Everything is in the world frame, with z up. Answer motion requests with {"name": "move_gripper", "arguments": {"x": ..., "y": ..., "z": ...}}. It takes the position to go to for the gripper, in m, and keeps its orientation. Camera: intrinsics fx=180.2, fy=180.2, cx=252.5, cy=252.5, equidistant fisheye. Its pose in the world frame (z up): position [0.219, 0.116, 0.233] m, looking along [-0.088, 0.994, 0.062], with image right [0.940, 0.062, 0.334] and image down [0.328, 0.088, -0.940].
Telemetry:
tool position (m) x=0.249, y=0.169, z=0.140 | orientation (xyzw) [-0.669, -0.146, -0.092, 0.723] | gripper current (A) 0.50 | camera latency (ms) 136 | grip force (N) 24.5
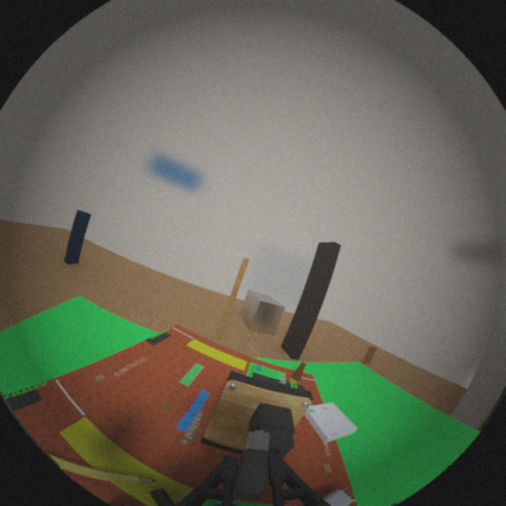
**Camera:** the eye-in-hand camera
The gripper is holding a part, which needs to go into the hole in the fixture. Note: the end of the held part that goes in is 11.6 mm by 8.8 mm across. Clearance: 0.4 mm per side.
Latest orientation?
[-0.669, -0.146, -0.092, 0.723]
